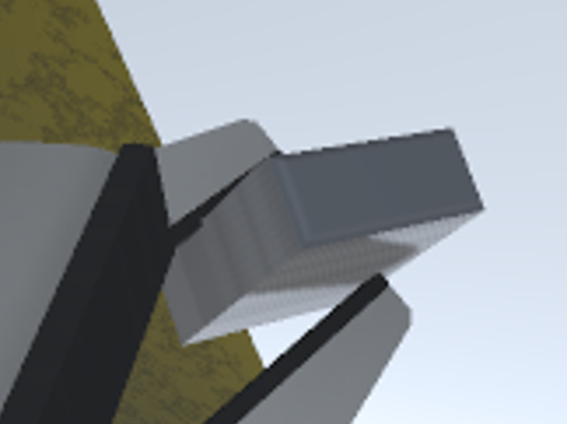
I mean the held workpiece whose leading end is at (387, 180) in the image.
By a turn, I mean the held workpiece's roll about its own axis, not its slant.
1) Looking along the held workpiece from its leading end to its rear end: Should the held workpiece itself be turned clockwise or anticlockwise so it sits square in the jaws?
Anticlockwise
